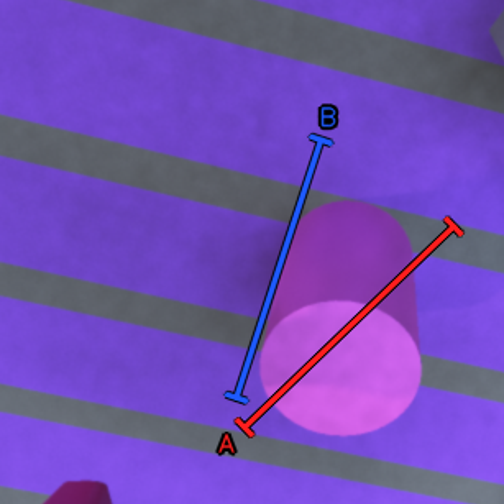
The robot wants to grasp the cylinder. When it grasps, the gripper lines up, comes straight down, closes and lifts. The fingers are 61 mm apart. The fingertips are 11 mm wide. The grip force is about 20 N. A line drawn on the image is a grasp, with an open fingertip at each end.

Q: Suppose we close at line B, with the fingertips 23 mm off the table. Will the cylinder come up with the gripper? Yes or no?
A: No
